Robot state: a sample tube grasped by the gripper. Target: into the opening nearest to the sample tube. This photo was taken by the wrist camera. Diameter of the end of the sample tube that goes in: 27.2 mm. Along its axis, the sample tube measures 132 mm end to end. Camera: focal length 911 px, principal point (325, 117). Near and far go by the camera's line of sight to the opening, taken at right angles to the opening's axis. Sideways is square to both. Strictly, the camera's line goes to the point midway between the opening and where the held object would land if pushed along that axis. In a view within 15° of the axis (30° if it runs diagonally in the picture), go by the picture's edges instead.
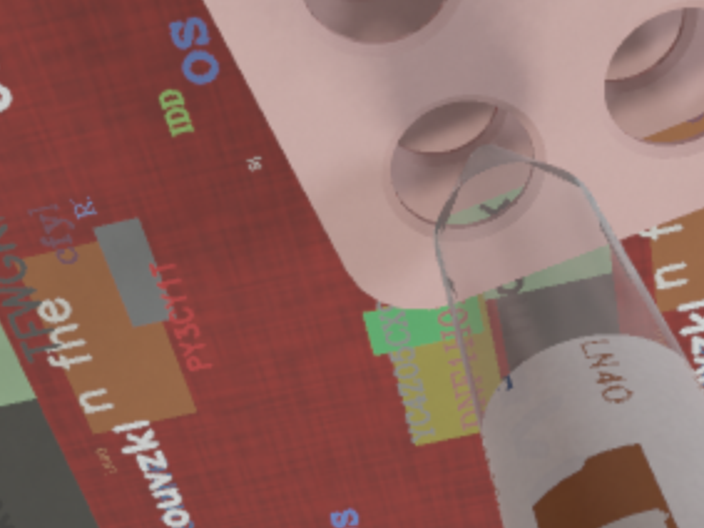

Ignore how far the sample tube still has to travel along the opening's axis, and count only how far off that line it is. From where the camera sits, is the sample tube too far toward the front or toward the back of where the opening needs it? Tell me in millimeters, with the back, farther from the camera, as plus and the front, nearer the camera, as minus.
-4 mm

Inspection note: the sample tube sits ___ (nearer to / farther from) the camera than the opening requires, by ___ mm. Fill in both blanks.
Nearer to, 4 mm

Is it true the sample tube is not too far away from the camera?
Yes

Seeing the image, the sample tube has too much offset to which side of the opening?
The right

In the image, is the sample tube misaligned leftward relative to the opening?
No
